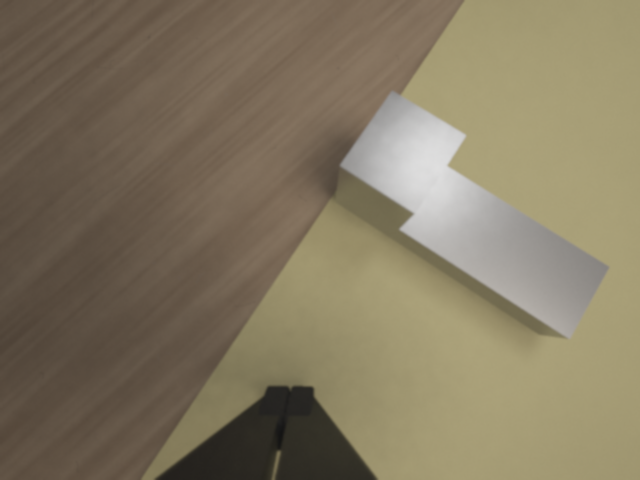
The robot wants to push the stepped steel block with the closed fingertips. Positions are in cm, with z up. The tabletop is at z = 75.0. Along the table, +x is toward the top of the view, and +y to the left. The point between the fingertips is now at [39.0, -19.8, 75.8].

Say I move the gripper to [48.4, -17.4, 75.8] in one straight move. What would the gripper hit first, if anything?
Nothing

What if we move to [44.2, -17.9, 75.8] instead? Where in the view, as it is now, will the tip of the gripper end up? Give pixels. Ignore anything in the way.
[235, 235]

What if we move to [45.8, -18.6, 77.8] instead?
[246, 170]

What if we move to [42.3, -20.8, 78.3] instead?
[319, 290]
